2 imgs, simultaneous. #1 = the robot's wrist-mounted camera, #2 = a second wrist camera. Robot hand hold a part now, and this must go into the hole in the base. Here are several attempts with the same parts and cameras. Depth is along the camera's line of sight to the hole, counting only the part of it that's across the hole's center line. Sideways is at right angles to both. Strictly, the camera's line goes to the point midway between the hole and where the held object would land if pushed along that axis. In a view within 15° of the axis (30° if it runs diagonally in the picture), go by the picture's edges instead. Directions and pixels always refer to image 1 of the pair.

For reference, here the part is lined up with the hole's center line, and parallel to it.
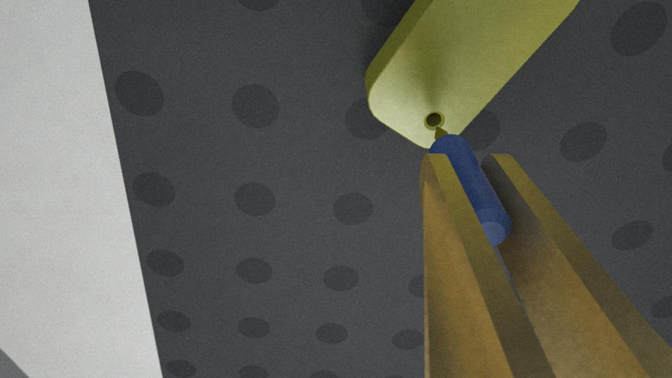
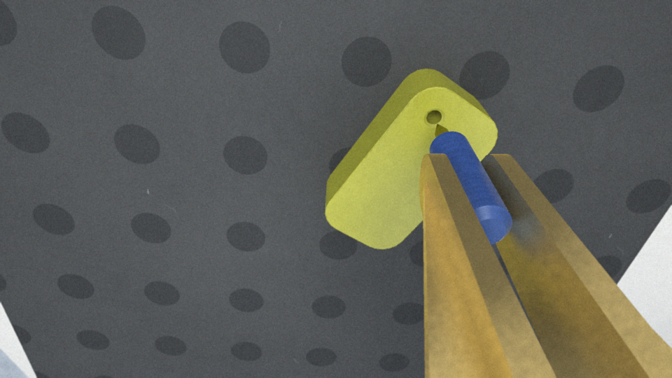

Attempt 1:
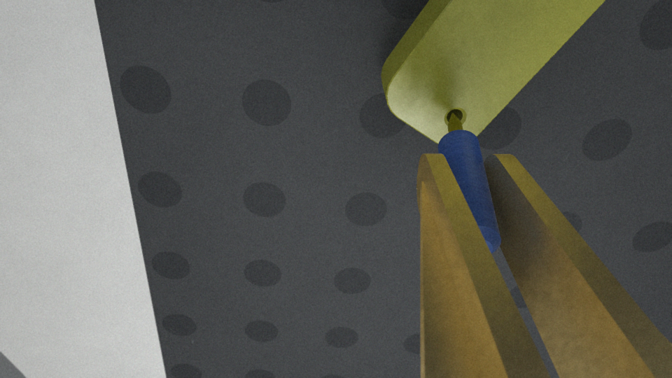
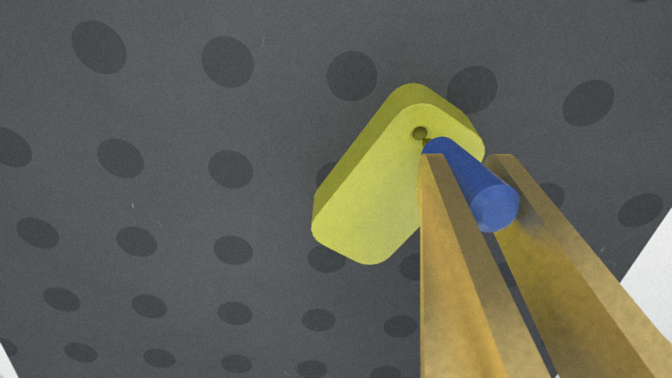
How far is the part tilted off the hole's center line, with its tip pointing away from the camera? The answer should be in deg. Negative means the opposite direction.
-5
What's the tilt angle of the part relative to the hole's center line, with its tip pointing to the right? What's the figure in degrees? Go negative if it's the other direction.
11
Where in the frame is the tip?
[452, 113]
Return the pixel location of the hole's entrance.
[455, 117]
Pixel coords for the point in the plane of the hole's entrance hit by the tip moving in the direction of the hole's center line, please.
[452, 113]
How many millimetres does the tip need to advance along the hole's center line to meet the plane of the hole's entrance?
0 mm

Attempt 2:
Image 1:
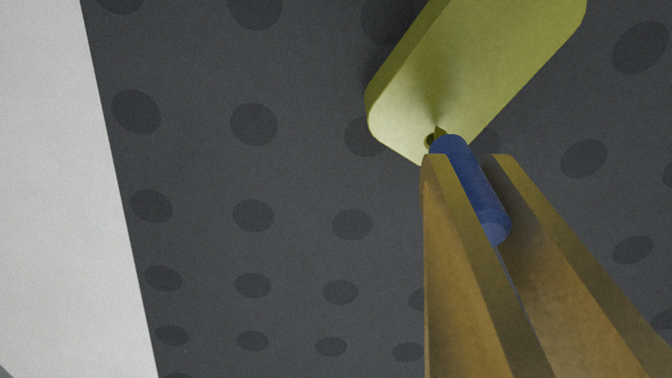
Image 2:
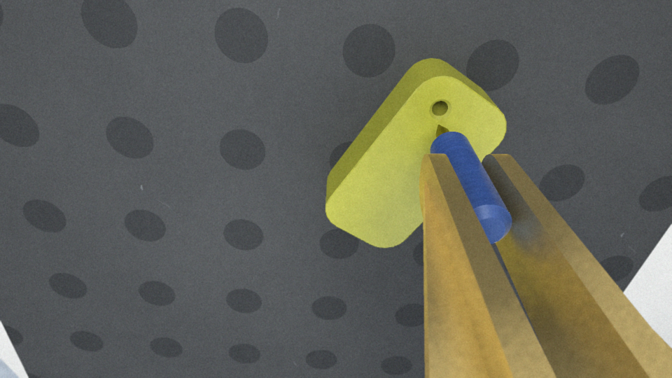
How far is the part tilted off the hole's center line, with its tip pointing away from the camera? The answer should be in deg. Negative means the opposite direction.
0
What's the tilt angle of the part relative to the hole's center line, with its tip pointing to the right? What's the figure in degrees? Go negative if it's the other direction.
0
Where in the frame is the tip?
[436, 126]
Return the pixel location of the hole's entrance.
[434, 141]
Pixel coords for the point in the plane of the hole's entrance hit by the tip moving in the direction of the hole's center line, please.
[436, 126]
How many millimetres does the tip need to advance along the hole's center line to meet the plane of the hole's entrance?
0 mm

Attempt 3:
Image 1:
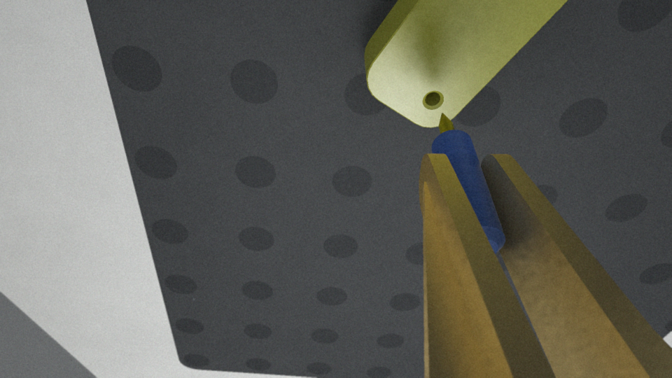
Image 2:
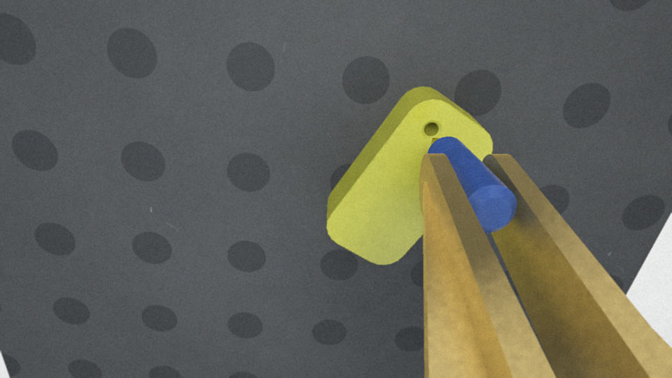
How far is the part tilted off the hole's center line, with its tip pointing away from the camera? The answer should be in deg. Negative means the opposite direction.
-3
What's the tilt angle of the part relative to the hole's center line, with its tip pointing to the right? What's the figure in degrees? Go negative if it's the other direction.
2
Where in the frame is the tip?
[442, 113]
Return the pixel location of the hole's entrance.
[433, 100]
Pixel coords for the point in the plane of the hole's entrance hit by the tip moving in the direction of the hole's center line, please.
[437, 100]
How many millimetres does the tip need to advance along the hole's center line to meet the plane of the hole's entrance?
9 mm
